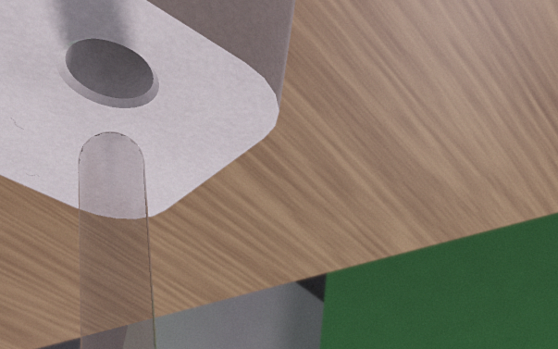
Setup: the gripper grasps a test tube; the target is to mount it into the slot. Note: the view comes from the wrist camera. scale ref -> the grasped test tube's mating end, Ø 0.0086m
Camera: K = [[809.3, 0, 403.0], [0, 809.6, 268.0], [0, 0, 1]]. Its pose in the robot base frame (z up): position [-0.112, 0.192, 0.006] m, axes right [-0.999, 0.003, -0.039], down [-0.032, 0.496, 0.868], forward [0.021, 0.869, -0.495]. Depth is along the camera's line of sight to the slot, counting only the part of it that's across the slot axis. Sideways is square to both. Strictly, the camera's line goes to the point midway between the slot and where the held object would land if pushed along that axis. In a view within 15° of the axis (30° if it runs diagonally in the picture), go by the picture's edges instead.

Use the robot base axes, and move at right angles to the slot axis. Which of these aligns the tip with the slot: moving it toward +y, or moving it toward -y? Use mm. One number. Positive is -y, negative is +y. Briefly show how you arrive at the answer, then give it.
Move to the right ≈ -2.5 mm, along [-0.89, 0.45, 0.00]
Move away from the viewer ≈ -4.8 mm, along [0.45, 0.89, 0.00]
y: -2.5 × 0.45 + -4.8 × 0.89 = -5.4 mm
Answer: 5.4

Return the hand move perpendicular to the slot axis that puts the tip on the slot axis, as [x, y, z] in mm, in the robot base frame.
[0.1, -5.5, 0.0]

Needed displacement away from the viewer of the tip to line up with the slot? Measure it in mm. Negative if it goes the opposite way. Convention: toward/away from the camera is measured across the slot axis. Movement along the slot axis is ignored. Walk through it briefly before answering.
Tip at [110, 139], slot at [108, 75]
Gap along the axis ≈ 6.7 mm
Pushed straight in, it lands at [121, 102]
Its miss has a component of 21.8 px away from the viewer
Scale that way ≈ 4.5 px/mm
Offset = 21.8 / 4.5 = 4.8 mm
Answer: -4.8

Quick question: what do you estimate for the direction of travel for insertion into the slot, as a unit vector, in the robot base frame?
[0.00, 0.00, -1.00]

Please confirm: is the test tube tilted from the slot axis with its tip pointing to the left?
Yes

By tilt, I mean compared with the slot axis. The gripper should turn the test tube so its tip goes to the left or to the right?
So the tip goes to the right.

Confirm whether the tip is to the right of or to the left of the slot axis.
Right

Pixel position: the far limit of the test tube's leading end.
[108, 148]

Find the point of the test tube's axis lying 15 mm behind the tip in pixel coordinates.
[114, 229]

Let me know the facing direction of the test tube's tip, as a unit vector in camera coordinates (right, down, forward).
[-0.20, -0.85, 0.48]

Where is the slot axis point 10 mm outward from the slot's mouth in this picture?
[91, 133]
